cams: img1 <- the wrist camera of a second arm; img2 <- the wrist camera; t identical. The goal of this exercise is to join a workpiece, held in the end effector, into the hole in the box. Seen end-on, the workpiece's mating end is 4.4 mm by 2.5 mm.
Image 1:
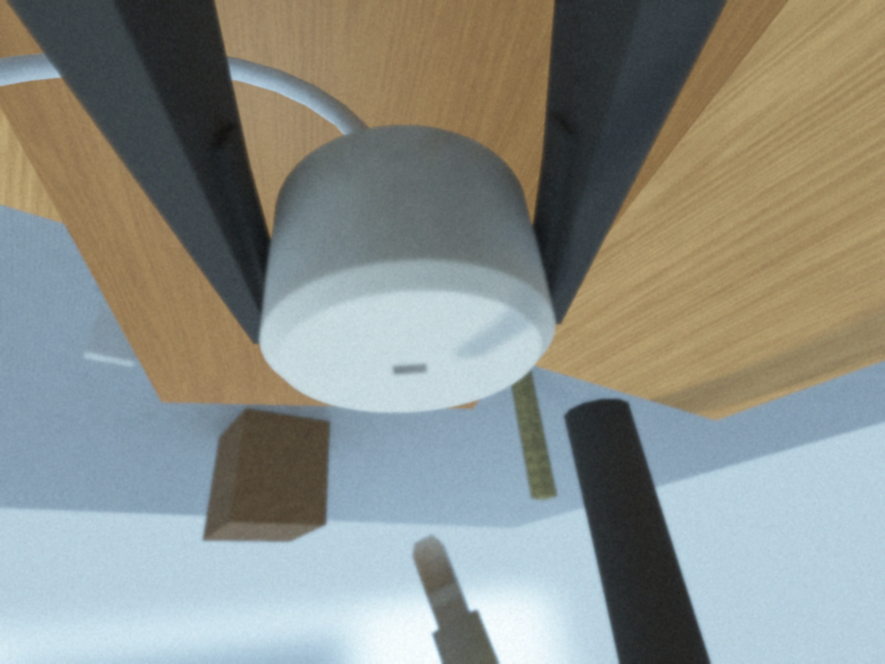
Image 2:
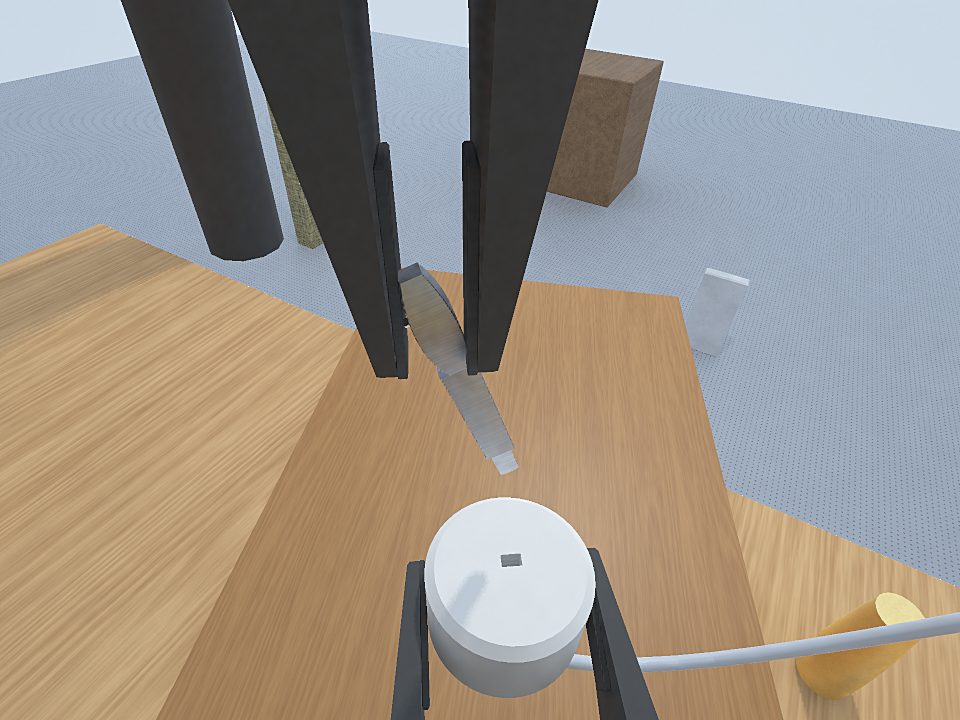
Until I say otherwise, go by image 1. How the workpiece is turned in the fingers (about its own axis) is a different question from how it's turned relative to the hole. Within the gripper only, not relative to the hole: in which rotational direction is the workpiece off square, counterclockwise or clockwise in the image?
Counterclockwise

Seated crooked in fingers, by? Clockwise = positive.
-13.5°

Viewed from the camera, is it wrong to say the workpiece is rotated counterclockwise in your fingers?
No

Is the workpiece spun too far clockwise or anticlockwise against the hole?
anticlockwise

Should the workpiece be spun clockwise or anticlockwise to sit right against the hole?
clockwise

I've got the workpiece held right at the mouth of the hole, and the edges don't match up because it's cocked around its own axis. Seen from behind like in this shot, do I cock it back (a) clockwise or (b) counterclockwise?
a

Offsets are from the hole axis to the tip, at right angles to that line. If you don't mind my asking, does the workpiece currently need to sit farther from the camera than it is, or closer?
closer

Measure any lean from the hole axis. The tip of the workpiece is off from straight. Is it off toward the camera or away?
away

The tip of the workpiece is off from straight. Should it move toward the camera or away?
toward

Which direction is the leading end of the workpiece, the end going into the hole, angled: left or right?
left

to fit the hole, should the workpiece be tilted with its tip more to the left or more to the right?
right
